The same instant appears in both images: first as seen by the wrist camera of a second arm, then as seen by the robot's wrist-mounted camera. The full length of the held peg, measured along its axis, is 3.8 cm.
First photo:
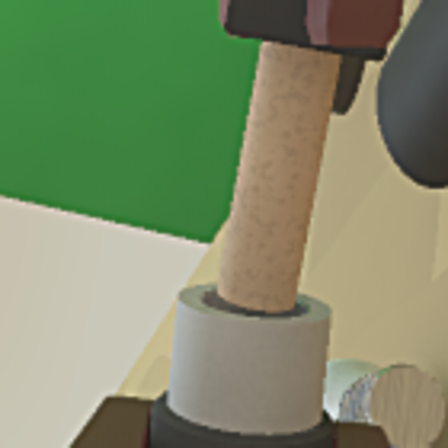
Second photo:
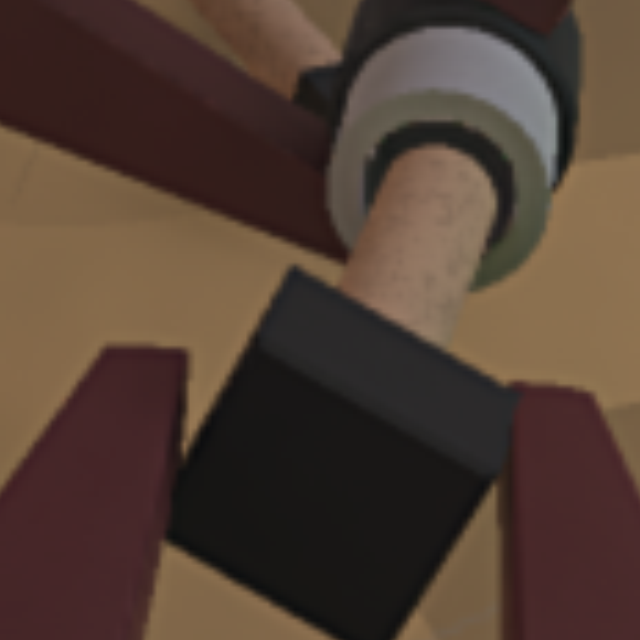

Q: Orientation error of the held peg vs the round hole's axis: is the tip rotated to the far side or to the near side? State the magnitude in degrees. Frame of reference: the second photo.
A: near side, 3.2 deg

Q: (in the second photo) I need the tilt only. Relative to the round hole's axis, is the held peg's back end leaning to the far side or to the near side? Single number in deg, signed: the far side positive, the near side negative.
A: 3.2

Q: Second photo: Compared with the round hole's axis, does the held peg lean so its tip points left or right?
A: right

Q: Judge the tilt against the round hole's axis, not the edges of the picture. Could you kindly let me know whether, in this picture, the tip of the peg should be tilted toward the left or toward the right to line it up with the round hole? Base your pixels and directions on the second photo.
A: The tip should be tilted toward the left.
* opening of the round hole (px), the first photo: (254, 302)
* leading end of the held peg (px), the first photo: (255, 296)
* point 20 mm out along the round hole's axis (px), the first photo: (273, 117)
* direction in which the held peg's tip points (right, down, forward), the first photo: [-0.18, 0.98, 0.08]
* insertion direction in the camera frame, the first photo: [-0.10, 1.00, 0.00]
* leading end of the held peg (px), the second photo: (438, 198)
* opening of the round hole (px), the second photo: (438, 193)
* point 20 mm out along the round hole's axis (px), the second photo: (412, 332)
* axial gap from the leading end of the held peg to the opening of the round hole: 1 mm
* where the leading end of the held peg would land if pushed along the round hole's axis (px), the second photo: (439, 194)
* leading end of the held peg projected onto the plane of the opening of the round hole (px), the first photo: (255, 302)
